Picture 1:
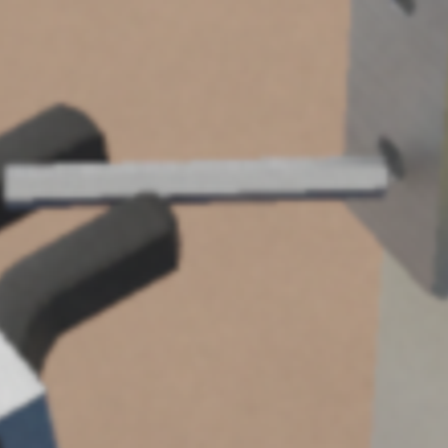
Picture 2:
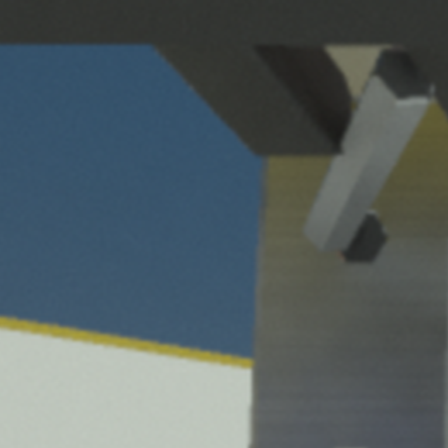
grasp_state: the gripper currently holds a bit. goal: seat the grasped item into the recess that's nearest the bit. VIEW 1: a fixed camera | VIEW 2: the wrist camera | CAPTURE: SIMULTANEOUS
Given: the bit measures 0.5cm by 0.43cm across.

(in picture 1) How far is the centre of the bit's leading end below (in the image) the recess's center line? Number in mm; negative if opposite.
2

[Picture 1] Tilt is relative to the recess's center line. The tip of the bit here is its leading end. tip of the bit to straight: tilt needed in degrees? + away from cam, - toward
+21°

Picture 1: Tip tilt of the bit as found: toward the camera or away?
As found, the tip is tilted 21° toward the camera.

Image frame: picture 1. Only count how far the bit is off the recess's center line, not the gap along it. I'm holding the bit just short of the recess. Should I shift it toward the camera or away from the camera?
I should shift it away from the camera.

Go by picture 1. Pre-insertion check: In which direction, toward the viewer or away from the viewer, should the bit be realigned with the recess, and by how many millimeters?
Away from the viewer, 2 mm

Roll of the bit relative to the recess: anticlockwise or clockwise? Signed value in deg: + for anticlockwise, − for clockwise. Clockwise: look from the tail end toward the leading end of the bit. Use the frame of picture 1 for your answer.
15

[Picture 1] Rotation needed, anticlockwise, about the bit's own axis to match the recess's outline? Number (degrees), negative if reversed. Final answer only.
-15

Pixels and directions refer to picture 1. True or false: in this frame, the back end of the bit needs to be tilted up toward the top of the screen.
False

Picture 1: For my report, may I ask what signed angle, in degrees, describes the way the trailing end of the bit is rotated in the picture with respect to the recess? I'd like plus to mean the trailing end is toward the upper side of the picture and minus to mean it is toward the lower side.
+21°

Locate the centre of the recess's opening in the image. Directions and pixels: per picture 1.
(390, 158)

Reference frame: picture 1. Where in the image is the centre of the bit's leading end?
(387, 177)

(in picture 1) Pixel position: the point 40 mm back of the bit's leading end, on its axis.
(39, 187)

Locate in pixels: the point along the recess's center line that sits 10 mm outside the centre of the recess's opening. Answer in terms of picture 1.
(317, 190)

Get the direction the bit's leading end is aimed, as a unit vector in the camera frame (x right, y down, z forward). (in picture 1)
[1.00, -0.03, -0.01]

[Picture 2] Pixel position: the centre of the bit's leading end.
(328, 230)

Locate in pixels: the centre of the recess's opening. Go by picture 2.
(359, 236)

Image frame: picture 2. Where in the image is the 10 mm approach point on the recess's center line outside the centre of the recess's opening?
(317, 206)

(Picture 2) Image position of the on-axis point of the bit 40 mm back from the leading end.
(396, 93)

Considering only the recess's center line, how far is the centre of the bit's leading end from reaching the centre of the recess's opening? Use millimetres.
2 mm

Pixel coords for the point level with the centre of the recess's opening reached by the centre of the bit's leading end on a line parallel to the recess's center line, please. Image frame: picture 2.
(336, 236)

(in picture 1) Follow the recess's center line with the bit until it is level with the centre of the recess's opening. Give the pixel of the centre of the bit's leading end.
(401, 170)
